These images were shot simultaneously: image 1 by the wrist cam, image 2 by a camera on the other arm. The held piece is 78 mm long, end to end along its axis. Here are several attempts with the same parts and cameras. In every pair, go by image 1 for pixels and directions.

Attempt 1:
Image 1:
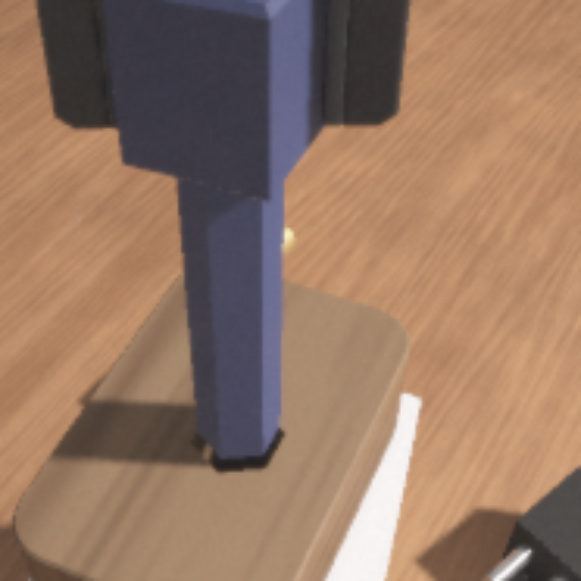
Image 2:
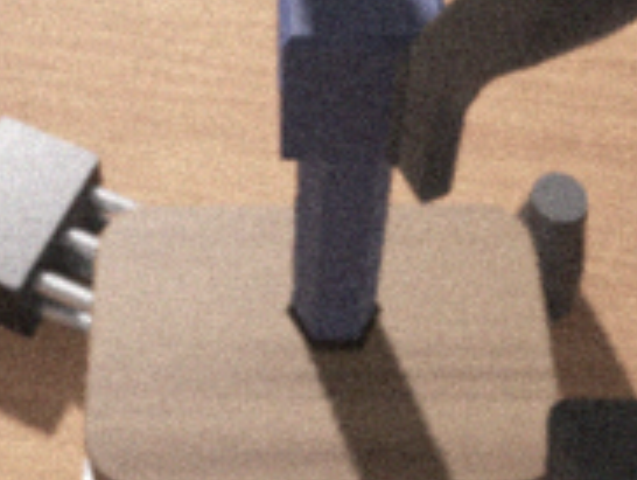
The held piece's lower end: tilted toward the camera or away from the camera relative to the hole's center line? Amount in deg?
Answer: 0 degrees

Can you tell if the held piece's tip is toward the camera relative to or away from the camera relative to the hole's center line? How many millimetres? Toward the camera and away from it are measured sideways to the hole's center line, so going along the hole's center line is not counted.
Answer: 0.1 mm away

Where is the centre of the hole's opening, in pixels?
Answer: (238, 437)

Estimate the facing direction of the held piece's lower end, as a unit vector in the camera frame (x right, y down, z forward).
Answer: [0.00, 0.53, 0.85]

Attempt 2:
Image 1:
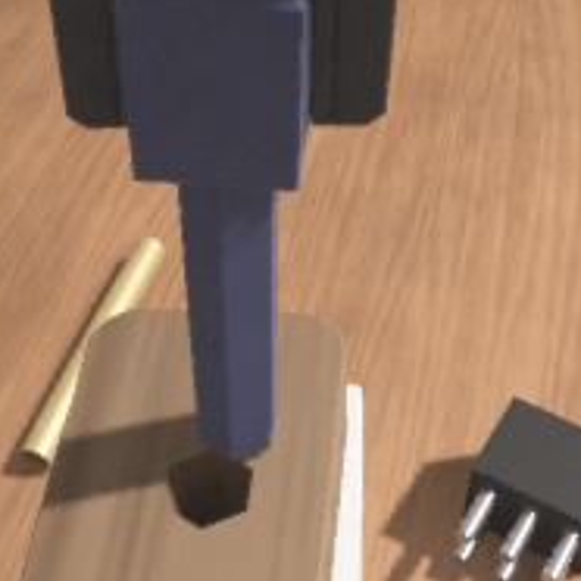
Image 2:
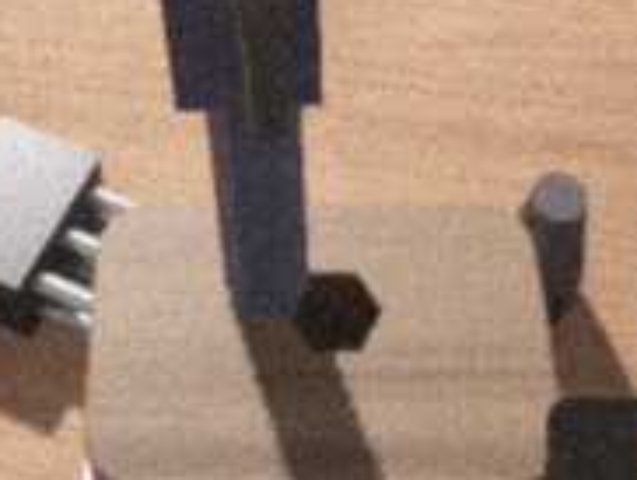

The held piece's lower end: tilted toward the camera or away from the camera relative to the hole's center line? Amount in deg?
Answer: 1 degree toward

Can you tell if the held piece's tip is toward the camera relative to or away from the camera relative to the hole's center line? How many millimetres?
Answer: 8.5 mm away

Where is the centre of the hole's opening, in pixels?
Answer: (208, 487)

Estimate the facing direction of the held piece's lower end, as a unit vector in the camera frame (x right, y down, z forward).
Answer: [0.00, 0.53, 0.85]

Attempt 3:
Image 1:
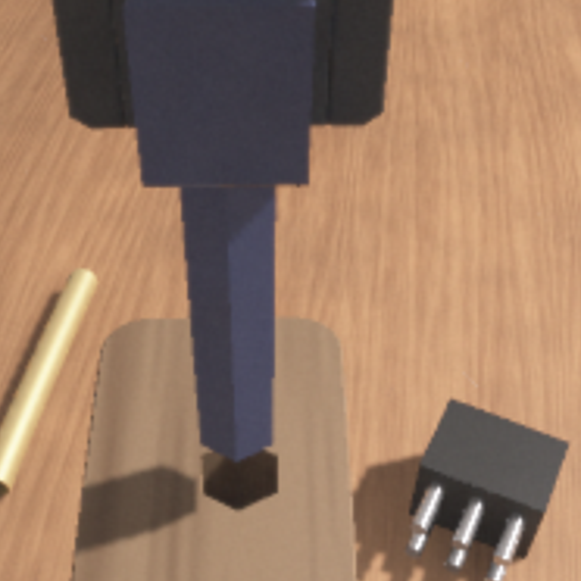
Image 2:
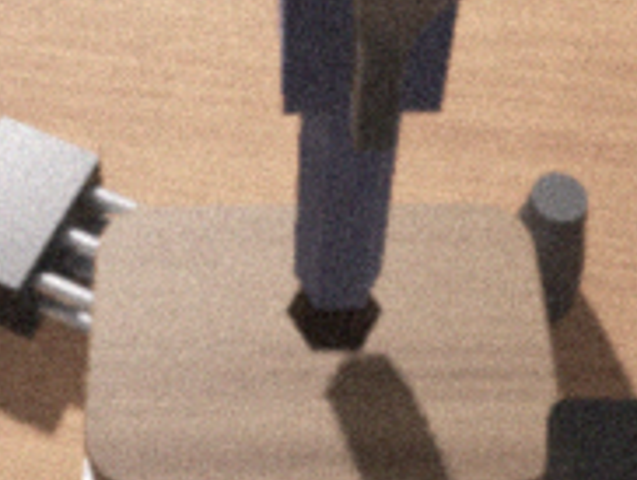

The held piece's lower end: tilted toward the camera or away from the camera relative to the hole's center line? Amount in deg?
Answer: 0 degrees

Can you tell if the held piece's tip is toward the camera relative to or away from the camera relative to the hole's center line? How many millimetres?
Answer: 0.0 mm

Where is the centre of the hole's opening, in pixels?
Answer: (238, 473)

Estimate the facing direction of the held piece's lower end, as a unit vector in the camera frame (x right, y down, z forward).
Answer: [0.00, 0.53, 0.85]
